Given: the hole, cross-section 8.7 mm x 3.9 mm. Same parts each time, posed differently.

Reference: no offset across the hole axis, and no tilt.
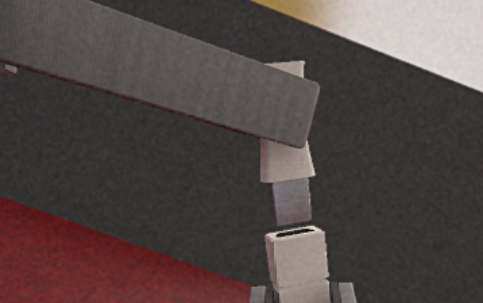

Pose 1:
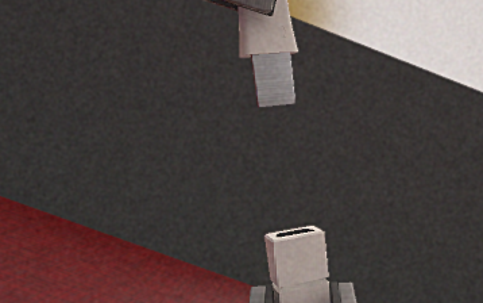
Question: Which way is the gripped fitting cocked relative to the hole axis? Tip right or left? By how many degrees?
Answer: 0°
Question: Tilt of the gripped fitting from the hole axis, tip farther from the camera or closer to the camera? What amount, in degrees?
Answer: 0°
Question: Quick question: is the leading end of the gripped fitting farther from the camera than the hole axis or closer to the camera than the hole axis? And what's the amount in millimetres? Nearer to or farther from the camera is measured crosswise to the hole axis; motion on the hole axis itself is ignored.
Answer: farther, 1.1 mm

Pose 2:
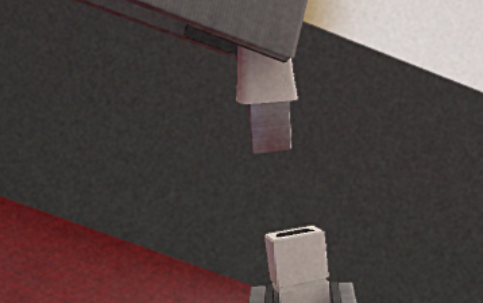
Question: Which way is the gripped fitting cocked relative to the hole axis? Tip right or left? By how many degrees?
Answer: left, 4°
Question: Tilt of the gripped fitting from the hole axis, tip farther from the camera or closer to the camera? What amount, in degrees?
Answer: farther, 9°
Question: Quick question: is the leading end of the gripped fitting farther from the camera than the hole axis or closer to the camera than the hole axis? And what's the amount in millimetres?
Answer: closer, 4.0 mm

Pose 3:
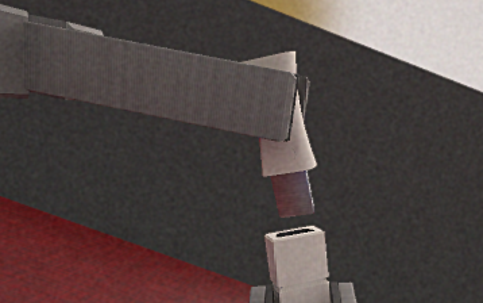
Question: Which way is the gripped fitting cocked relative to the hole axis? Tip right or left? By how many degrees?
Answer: right, 5°
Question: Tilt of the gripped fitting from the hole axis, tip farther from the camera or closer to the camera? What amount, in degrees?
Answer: farther, 2°
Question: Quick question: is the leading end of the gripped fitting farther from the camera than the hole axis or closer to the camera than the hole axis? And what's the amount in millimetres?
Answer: farther, 0.6 mm

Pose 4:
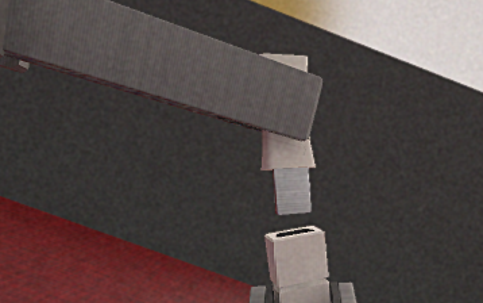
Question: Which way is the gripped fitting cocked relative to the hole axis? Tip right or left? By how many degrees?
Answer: left, 2°
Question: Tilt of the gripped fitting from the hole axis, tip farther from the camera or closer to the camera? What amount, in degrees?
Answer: closer, 10°
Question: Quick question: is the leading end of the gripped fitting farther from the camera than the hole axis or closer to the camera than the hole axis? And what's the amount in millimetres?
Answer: farther, 0.4 mm
